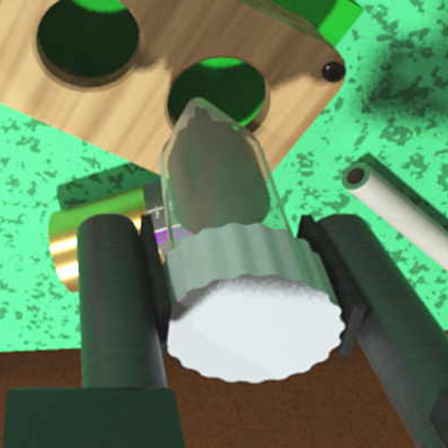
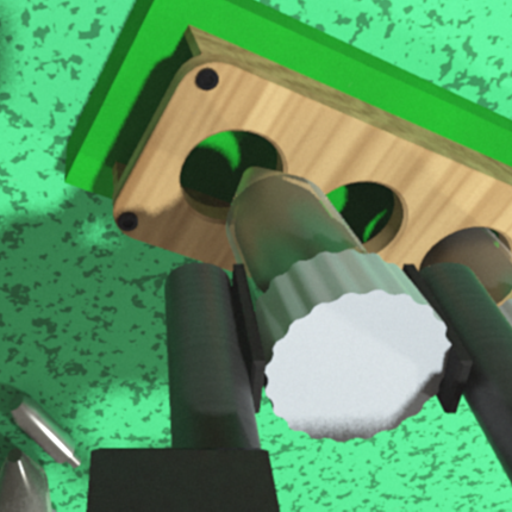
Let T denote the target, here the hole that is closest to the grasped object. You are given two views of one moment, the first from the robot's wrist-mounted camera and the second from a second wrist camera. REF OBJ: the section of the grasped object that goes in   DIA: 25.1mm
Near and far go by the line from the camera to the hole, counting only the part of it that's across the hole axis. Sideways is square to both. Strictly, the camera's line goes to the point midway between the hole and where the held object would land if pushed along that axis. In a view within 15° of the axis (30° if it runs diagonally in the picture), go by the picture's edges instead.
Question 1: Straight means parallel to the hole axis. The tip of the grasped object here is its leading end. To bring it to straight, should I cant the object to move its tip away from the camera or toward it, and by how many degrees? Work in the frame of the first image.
Tip away from the camera, 5°

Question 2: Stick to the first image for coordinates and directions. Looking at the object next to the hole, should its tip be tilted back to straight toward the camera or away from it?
Its tip should be tilted back away from the camera.

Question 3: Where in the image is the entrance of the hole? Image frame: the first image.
(219, 105)

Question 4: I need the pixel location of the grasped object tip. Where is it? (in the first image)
(198, 106)

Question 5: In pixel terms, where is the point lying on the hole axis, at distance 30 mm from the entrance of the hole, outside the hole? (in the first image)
(242, 171)

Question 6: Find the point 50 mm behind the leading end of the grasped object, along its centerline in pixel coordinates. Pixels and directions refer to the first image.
(232, 252)

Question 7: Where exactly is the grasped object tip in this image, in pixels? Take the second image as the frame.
(253, 177)

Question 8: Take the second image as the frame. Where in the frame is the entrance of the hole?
(232, 178)

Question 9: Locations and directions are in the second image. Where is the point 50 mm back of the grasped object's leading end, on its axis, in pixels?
(320, 299)

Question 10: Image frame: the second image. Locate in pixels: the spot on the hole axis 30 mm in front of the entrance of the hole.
(260, 252)

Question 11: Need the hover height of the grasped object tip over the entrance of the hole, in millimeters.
0.4 mm

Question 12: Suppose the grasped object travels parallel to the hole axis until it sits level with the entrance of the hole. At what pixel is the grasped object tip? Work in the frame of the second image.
(253, 176)

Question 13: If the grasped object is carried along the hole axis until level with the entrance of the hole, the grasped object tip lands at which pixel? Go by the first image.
(197, 106)

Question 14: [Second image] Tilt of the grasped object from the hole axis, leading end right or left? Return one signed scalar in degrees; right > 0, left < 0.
-2

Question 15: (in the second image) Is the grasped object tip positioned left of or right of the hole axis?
Right
